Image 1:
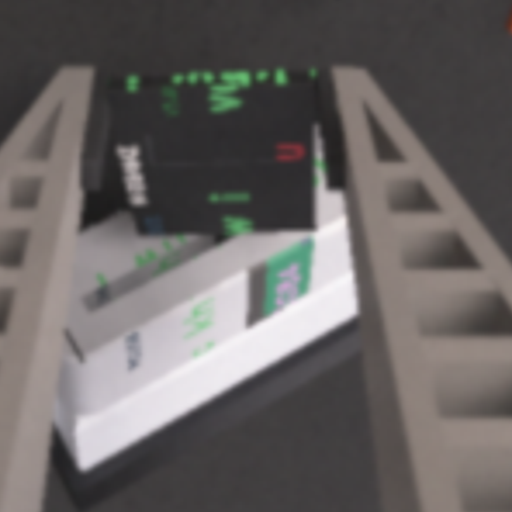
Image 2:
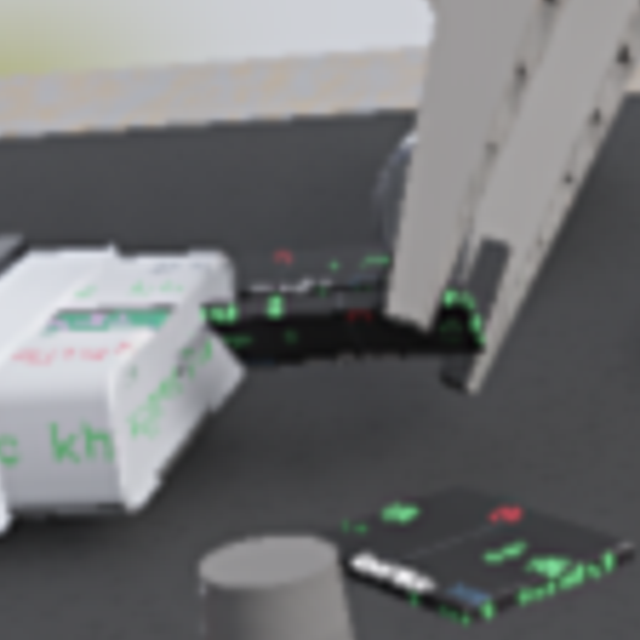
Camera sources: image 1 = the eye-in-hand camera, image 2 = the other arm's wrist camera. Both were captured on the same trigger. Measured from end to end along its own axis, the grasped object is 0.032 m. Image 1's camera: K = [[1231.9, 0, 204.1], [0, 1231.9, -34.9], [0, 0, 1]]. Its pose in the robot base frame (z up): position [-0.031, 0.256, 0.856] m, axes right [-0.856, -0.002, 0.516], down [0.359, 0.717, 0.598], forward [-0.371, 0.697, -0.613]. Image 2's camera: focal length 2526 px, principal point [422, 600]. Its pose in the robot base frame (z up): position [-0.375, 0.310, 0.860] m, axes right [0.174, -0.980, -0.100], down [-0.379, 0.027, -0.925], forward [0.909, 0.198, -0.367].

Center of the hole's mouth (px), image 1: [165, 263]
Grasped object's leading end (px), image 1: [227, 228]
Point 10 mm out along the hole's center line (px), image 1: [164, 220]
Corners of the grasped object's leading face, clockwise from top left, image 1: [138, 224], [316, 218], [317, 232], [137, 238]
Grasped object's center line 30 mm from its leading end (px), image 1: [211, 90]
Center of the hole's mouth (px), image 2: [201, 338]
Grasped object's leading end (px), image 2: [221, 337]
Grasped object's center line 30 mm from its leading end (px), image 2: [460, 320]
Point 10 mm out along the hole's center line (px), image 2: [277, 334]
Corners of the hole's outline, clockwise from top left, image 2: [223, 301], [226, 321], [178, 377], [175, 356]
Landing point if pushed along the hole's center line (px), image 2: [182, 339]
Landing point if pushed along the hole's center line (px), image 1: [226, 248]
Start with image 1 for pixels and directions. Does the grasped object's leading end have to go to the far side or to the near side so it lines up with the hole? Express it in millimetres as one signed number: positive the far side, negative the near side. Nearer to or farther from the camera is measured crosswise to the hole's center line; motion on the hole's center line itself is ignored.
-2.1
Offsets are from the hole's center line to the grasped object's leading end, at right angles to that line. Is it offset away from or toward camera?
Away
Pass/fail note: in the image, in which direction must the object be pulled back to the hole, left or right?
Left
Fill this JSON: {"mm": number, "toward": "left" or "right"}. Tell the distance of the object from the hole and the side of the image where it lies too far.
{"mm": 8.3, "toward": "right"}
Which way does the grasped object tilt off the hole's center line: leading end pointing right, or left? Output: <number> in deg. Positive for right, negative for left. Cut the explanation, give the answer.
4
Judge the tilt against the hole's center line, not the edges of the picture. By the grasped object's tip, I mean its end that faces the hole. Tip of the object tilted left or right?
Right
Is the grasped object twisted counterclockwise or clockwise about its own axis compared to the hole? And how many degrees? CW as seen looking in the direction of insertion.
Clockwise, 32 degrees
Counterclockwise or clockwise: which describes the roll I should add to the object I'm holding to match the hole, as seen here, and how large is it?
Counterclockwise, 32°.
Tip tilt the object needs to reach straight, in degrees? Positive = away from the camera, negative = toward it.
-2°
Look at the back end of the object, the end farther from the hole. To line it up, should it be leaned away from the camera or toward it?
Away
